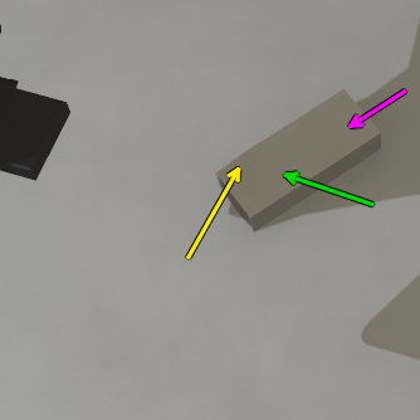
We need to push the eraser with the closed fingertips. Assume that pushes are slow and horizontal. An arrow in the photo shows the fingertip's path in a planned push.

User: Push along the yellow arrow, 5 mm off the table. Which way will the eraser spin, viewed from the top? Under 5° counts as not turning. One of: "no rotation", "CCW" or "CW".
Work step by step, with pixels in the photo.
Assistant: The push goes from (188, 257) to (238, 169).
In the photo, it goes mostly up.
The center of mass is at (299, 159).
The push's line passes left of the center of mass.
Pushing up, left of the center of mass, turns it clockwise.
Answer: CW
